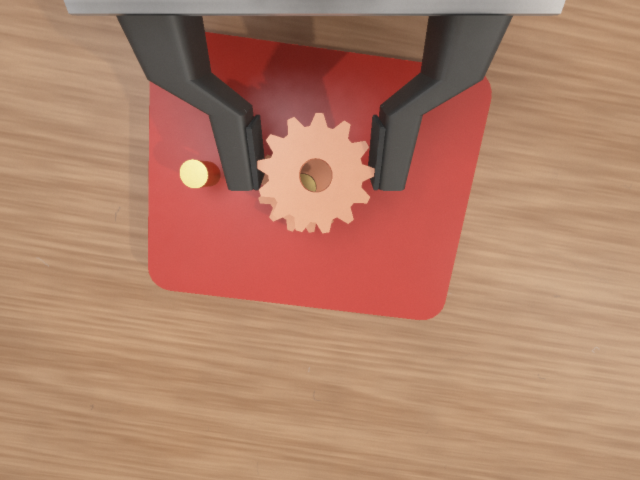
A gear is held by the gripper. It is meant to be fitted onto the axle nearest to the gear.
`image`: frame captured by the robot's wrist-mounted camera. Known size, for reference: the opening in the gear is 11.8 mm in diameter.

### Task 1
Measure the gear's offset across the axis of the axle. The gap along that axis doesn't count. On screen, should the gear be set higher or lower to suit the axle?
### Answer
lower

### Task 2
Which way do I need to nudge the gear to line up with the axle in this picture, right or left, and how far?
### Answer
Left, 6 mm

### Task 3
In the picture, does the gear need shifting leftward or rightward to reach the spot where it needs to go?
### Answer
It needs shifting leftward.
